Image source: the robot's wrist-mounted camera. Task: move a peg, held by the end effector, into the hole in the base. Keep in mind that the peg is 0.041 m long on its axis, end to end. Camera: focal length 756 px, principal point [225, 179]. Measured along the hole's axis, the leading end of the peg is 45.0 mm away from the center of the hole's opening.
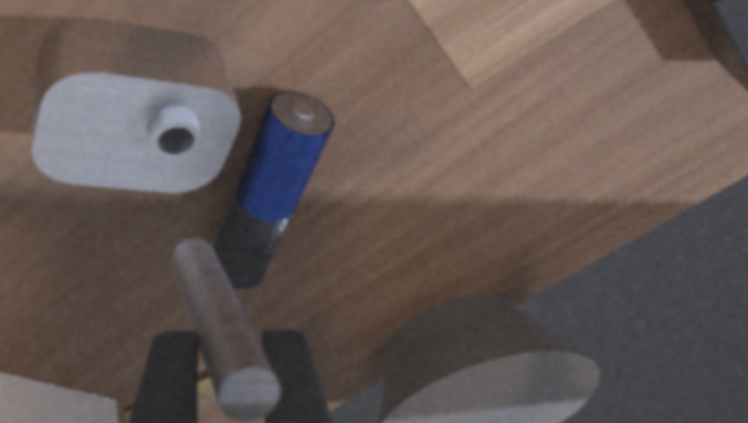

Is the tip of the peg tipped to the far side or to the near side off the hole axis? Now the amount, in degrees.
27° to the far side

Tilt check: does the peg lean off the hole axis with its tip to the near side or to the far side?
Far side

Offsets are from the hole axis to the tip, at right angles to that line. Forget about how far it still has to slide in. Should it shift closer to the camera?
No

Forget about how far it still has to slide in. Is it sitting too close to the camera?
Yes

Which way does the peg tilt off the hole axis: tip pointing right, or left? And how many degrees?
5° left

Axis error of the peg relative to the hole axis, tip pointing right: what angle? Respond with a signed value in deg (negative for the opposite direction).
-5
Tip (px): [193, 259]
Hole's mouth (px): [175, 140]
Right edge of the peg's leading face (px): [214, 254]
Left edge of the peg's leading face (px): [171, 264]
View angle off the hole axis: 44°
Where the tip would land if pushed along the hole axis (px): [161, 95]
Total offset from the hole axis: 14 mm
